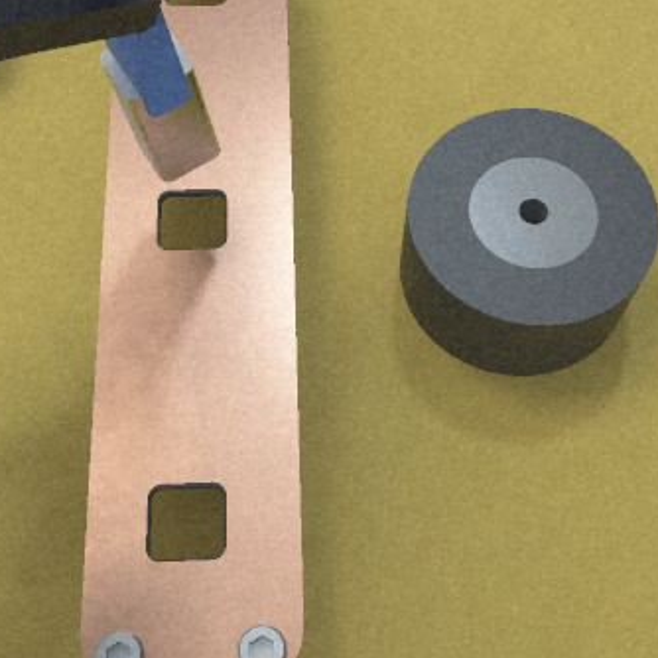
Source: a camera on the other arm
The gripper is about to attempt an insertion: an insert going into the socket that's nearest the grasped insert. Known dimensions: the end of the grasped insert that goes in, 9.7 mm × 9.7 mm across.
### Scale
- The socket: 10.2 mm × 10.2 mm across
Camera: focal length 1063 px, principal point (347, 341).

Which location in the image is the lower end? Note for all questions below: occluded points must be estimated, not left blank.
(179, 147)

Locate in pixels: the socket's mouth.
(192, 219)

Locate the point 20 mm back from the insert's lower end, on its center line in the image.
(143, 55)

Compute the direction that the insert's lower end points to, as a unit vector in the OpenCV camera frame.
[0.09, 0.43, 0.90]

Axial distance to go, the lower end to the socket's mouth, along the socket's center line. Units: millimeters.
15.4 mm

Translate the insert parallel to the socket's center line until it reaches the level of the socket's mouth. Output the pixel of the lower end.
(191, 204)

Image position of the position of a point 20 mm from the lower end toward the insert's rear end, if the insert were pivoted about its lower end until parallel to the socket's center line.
(159, 57)

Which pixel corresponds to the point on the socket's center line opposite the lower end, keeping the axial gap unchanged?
(179, 163)

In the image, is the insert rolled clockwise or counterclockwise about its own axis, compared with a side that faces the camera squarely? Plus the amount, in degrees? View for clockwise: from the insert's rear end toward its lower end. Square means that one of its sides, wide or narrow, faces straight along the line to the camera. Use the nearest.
counterclockwise, 10.3°

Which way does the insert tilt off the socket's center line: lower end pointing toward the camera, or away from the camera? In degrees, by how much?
toward, 2.5°

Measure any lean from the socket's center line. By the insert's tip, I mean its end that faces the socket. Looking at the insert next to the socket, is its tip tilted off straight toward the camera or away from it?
Its tip is tilted off toward the camera.

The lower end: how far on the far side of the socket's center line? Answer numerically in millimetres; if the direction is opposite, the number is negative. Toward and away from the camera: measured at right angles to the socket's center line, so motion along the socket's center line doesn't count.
2.7

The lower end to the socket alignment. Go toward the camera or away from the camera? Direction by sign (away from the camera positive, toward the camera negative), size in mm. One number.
-2.7

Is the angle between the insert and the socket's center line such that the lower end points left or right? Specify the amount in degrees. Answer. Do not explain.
right, 5.6°

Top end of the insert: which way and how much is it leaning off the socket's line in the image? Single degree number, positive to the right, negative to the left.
-5.6°

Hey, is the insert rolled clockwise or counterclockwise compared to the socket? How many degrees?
counterclockwise, 28.9°
